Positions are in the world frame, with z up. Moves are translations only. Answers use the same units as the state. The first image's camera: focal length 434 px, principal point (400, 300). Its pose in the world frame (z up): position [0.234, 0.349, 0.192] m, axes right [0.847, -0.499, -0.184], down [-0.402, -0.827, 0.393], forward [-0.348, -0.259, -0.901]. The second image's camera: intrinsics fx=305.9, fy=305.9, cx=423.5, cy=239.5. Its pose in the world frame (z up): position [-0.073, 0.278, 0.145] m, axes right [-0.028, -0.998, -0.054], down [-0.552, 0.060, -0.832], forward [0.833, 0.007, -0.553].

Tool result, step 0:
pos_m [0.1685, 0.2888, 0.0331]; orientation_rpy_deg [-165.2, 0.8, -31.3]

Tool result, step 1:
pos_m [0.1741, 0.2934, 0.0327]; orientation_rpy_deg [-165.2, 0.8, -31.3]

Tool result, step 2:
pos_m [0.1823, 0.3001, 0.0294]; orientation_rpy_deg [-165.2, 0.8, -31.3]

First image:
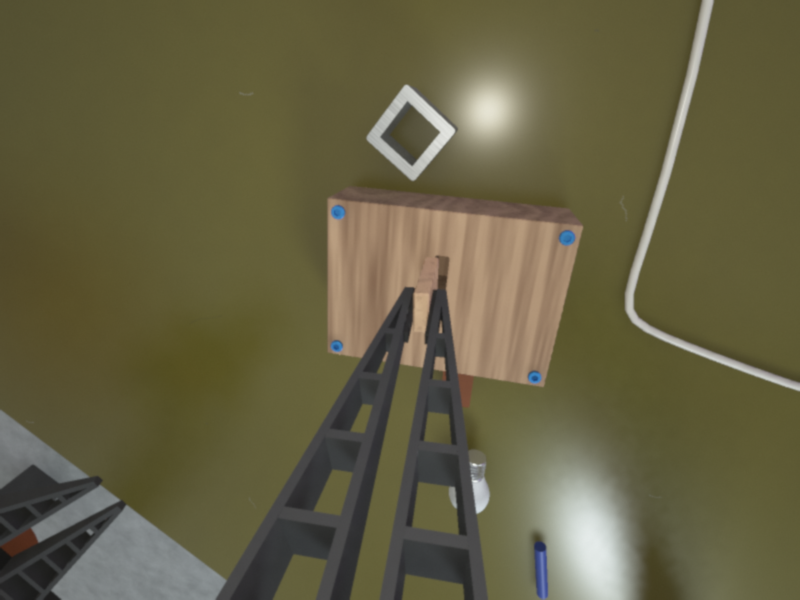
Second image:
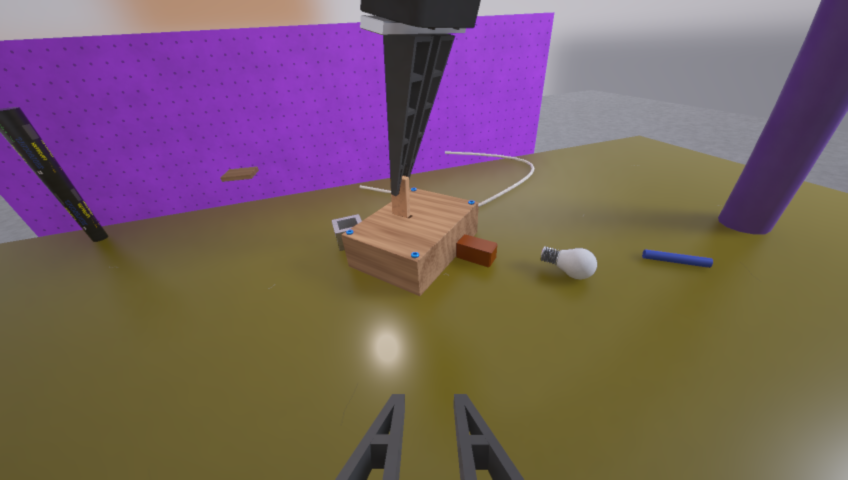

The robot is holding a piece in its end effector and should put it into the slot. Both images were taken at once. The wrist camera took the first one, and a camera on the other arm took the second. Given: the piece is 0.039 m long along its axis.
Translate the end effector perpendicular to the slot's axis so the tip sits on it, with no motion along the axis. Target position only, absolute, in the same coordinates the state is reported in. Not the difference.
[0.1854, 0.2977, 0.0294]
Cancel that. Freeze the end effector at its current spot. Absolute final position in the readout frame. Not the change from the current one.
[0.1823, 0.3001, 0.0294]
